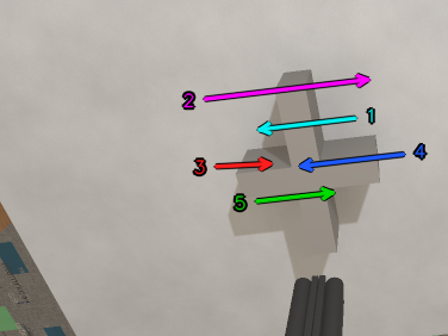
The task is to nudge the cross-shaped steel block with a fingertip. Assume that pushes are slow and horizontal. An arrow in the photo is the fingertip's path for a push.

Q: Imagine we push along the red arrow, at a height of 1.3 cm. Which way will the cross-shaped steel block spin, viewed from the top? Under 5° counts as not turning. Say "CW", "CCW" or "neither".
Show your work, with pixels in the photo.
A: The push goes from (216, 166) to (270, 163).
In the photo, it goes mostly right.
The center of mass is at (311, 165).
The push's line passes through the center of mass.
Pushing right, through the center of mass, slides it with almost no turn.
Answer: neither
